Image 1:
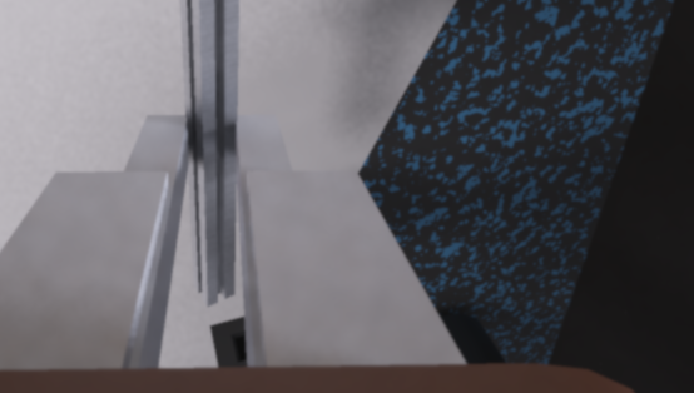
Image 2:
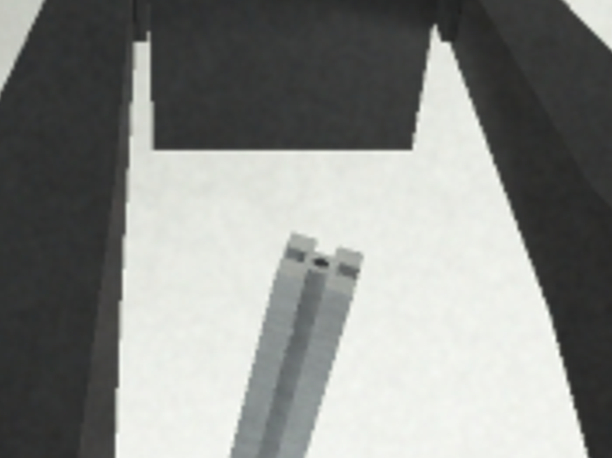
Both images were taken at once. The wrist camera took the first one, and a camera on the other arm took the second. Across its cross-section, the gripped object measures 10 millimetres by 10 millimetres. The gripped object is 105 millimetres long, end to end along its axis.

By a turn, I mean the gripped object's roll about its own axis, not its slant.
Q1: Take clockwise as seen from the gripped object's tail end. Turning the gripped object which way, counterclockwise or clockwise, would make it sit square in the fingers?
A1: clockwise
